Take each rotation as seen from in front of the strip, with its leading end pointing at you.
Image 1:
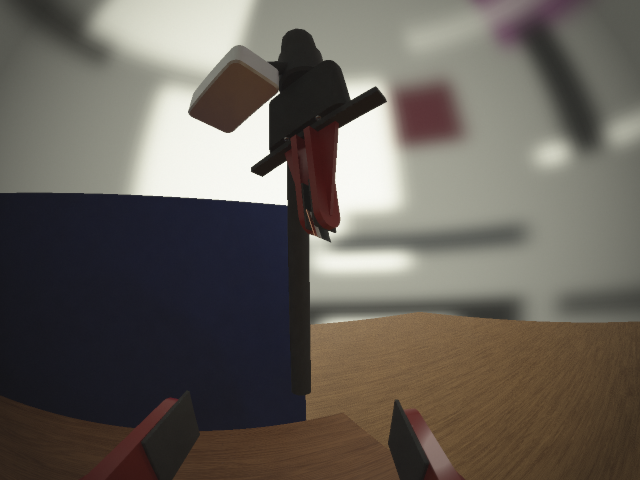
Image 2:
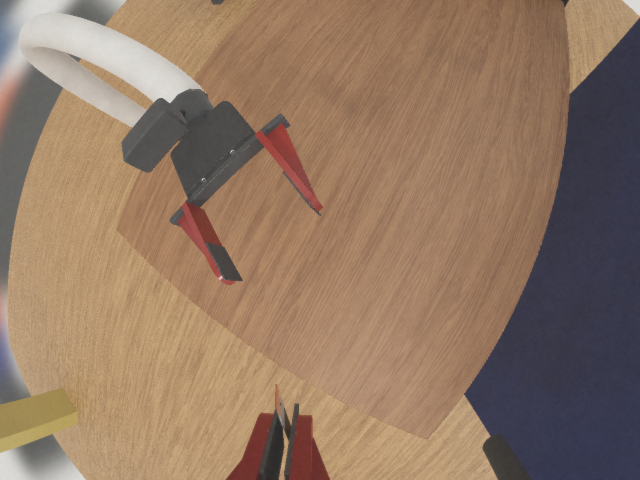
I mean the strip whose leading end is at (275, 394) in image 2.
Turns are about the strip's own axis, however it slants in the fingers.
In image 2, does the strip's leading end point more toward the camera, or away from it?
Toward
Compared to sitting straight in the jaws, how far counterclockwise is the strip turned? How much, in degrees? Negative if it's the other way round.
8
